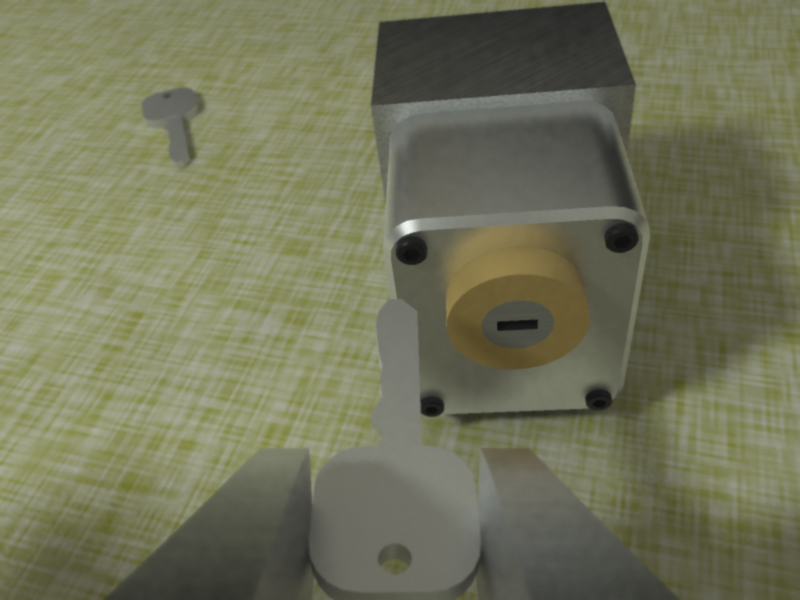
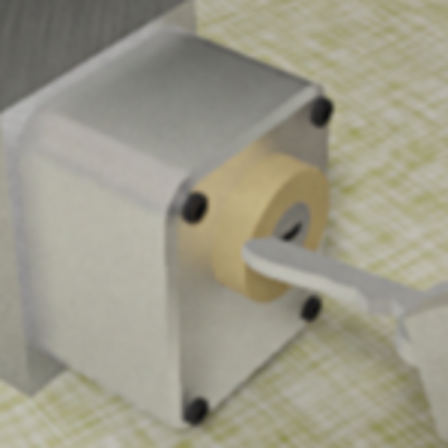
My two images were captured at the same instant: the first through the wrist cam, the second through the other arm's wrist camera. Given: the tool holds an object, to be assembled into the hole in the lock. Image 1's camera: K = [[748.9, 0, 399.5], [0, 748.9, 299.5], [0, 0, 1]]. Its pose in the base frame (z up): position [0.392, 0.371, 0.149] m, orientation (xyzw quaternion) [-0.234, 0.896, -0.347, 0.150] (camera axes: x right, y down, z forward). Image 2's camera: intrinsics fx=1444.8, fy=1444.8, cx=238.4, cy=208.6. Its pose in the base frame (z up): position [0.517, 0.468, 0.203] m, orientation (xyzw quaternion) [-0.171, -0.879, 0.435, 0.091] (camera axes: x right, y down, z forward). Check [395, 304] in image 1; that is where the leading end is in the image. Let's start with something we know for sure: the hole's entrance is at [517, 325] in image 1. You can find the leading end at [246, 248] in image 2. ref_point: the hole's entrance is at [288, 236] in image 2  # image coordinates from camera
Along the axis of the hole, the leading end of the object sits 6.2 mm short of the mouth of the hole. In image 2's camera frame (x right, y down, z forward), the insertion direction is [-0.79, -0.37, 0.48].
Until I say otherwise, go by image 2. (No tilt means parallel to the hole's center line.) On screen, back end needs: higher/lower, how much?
Lower, 5°
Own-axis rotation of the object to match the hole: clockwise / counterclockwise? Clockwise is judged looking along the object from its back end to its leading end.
counterclockwise
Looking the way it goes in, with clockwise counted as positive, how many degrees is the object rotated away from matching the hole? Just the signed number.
+6
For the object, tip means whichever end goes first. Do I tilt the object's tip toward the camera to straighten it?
Yes.
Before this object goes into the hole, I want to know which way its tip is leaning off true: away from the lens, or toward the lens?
Away from the lens
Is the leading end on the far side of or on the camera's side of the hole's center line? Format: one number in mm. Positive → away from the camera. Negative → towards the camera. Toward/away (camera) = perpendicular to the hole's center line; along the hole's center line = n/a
-24
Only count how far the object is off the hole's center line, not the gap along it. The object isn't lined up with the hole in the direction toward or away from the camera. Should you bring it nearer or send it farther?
Farther
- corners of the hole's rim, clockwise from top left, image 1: [497, 321], [538, 319], [537, 329], [497, 331]
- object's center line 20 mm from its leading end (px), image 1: [395, 394]
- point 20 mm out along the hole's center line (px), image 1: [527, 415]
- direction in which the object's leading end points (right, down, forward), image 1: [0.00, -0.66, 0.75]
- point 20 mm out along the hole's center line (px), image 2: [384, 281]
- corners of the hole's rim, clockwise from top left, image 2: [276, 240], [301, 220], [300, 232], [276, 252]
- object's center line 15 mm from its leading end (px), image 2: [325, 277]
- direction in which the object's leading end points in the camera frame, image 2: [-0.82, -0.29, 0.50]
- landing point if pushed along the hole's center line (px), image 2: [215, 233]
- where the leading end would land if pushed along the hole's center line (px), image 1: [396, 278]
